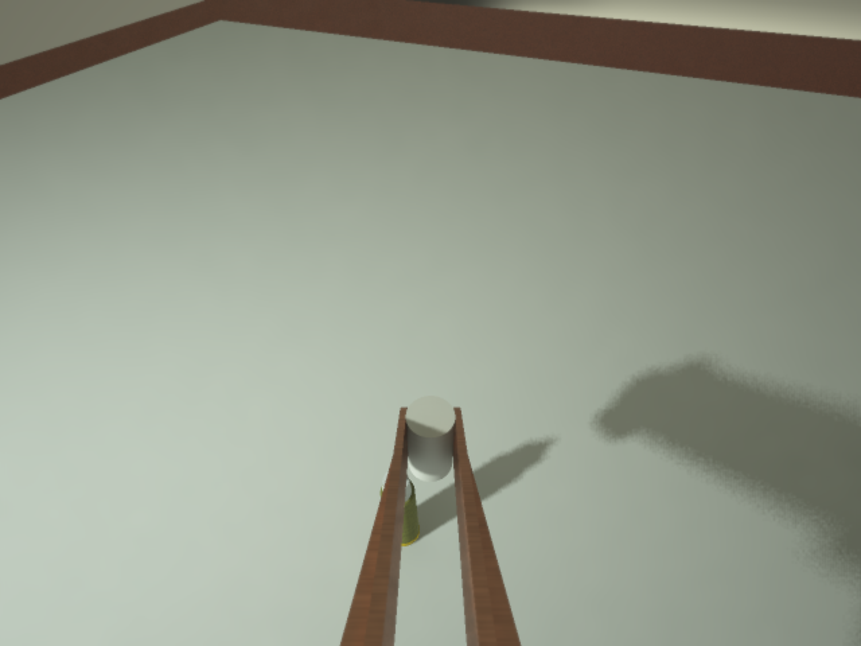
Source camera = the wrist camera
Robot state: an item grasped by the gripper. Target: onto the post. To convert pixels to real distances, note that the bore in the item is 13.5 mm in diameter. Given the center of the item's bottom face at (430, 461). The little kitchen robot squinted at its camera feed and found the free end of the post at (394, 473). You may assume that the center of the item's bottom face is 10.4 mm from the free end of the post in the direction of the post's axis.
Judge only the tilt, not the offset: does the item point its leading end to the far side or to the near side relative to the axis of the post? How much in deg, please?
far side, 1°

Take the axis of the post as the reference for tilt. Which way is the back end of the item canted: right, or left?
It's canted right.

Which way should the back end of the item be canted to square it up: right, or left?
It should be canted left.

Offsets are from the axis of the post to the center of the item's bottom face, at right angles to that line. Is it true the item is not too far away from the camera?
Yes

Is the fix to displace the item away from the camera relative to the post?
Yes

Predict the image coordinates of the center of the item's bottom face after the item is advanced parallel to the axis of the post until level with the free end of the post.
(431, 475)

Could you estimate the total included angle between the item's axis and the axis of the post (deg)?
2°

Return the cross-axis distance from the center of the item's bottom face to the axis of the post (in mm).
15.0 mm
